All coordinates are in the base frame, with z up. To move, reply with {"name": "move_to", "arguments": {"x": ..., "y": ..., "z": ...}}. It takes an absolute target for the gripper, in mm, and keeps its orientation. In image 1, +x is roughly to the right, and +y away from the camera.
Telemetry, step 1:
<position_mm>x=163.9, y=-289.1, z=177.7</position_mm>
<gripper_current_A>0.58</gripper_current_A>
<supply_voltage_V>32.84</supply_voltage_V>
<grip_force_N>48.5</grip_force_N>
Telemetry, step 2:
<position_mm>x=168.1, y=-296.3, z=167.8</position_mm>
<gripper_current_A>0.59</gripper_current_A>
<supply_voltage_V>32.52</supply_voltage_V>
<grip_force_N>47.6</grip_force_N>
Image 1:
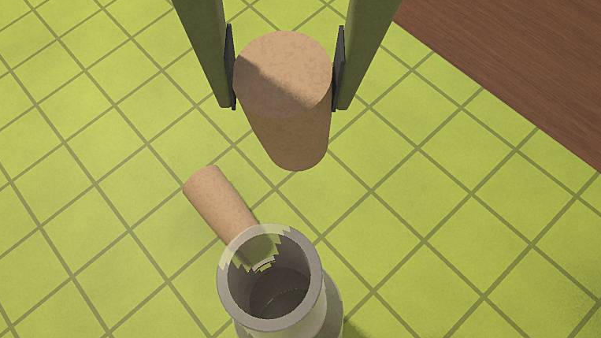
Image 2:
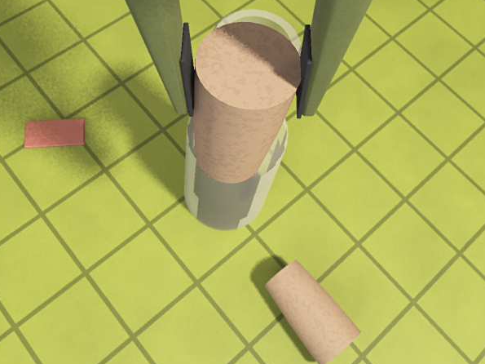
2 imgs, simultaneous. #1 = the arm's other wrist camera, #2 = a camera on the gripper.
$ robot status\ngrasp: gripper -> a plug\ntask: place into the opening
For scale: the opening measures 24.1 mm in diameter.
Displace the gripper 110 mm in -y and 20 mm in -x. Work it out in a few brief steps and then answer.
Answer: Now at x=168.1, y=-296.3, z=167.8
Move by x=-20.0, y=-110.0, z=0.0
x: 168.1 - 20.0 = 148.1
y: -296.3 - 110.0 = -406.3
z: 167.8 + 0.0 = 167.8
So: {"name": "move_to", "arguments": {"x": 148.1, "y": -406.3, "z": 167.8}}

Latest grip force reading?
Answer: 47.6 N

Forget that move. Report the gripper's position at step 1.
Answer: x=163.9, y=-289.1, z=177.7

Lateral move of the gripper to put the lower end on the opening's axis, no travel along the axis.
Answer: {"name": "move_to", "arguments": {"x": 153.2, "y": -335.1, "z": 167.8}}
